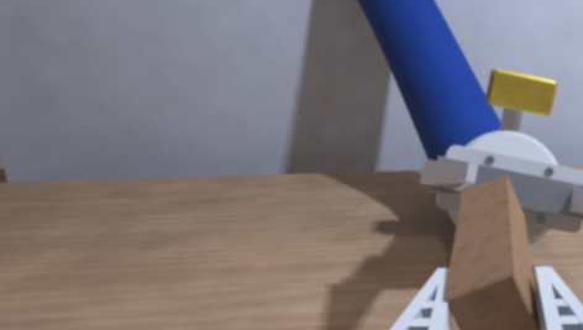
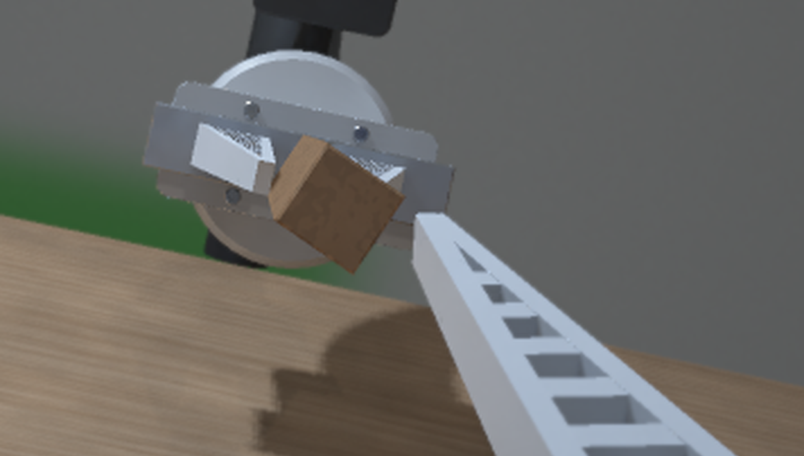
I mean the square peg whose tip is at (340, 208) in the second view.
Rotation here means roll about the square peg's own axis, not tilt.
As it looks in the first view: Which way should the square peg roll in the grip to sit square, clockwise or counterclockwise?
clockwise
